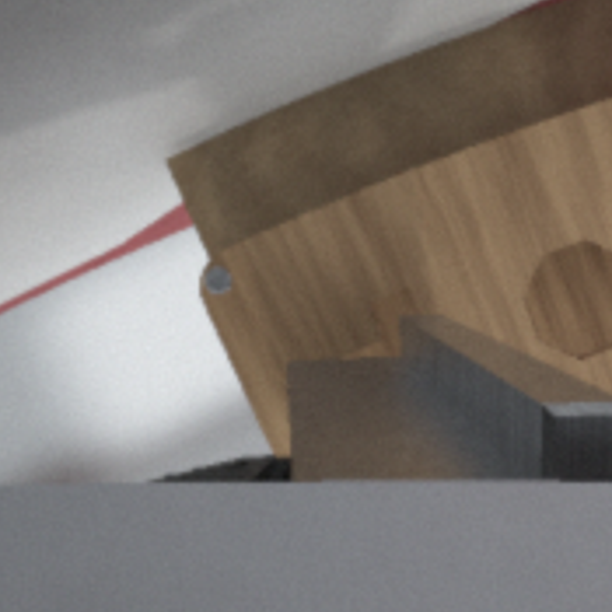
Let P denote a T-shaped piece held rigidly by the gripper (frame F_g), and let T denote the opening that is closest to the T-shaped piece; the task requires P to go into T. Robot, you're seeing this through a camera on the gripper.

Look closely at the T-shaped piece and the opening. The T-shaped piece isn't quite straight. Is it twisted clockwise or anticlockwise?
clockwise
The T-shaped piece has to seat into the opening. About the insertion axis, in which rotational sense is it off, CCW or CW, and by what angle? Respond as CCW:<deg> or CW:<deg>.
CW:21
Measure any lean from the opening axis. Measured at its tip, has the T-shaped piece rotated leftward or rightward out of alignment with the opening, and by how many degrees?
Leftward, 6°
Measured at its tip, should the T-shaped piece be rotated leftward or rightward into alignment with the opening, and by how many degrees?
Rightward, 6°
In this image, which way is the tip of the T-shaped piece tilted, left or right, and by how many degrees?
Left, 6 degrees
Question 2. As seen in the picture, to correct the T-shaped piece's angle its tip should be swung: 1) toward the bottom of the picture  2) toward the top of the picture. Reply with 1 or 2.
2
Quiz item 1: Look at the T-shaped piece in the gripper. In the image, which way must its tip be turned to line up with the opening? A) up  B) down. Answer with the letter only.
A
